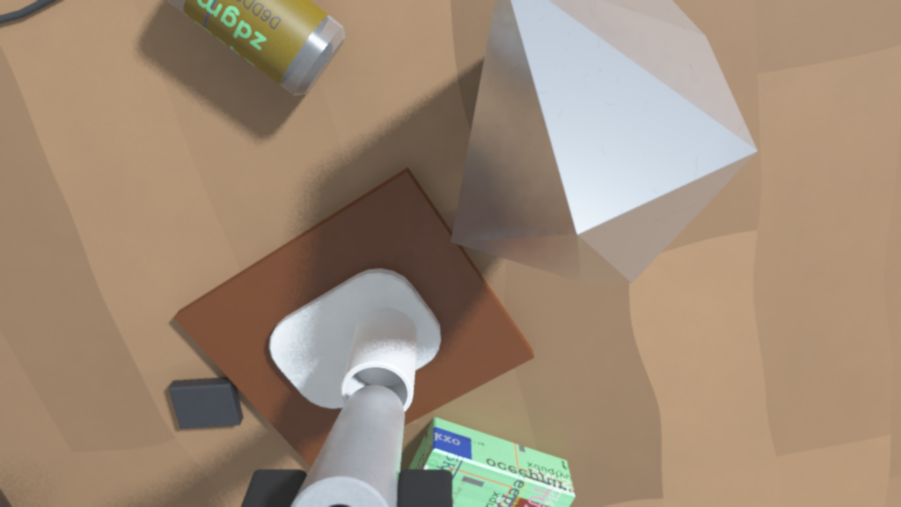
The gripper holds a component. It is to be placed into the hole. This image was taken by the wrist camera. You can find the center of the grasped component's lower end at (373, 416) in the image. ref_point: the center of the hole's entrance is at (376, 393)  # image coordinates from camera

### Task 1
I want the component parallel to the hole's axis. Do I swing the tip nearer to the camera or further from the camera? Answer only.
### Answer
nearer
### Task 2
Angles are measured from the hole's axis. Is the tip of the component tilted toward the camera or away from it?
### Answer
away
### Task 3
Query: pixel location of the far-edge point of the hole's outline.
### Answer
(372, 418)
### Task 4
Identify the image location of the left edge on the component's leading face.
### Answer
(342, 411)
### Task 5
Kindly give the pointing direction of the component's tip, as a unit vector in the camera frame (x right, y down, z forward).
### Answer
[-0.05, 0.01, 1.00]
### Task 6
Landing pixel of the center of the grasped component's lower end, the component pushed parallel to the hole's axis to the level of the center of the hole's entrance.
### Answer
(377, 393)
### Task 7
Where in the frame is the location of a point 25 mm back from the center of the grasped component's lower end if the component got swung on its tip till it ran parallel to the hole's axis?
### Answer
(361, 486)
